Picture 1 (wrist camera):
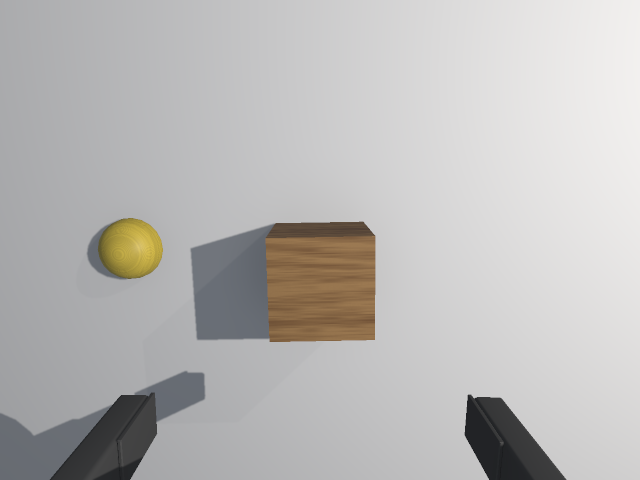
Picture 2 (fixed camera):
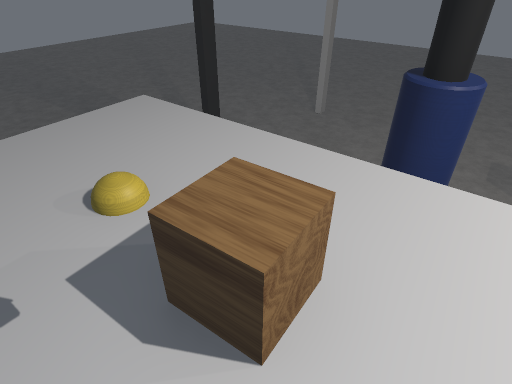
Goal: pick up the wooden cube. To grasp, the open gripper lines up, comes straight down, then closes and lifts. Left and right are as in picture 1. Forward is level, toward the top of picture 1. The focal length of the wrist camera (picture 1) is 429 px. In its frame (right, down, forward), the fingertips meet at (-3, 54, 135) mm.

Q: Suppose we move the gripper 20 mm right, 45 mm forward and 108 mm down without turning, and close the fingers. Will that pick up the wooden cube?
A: No

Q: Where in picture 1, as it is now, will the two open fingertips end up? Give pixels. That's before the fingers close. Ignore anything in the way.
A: (260, 222) and (438, 224)

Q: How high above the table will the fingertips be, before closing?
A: 22 mm
